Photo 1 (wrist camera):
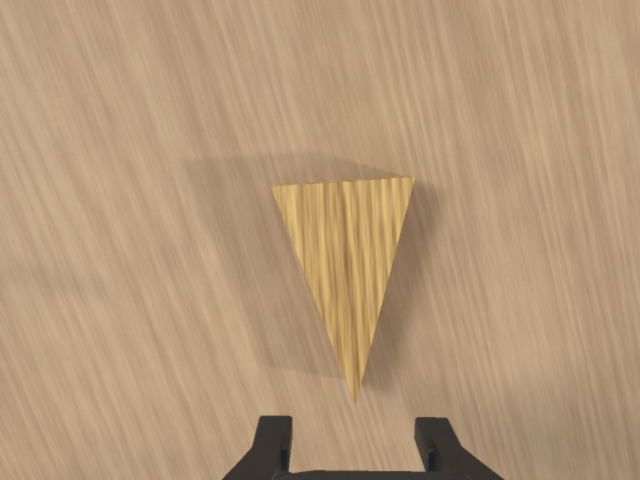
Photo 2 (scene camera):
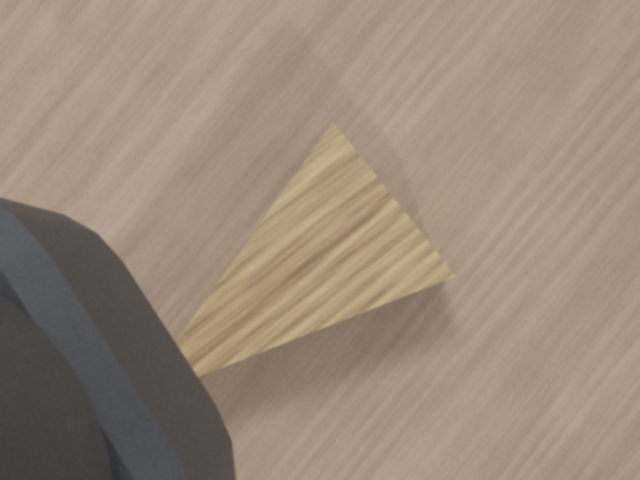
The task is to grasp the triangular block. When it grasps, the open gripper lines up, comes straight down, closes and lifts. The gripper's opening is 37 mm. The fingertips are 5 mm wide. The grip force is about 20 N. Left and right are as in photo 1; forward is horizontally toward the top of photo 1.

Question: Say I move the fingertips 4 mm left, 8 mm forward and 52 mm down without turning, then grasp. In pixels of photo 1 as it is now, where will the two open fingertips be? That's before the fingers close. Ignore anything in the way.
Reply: (290, 337) and (379, 338)

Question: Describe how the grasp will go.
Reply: It's held firmly, and lifts cleanly.

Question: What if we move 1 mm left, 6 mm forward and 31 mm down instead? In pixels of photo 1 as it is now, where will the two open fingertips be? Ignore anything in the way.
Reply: (294, 364) and (393, 365)

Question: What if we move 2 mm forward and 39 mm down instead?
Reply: (299, 364) and (394, 365)
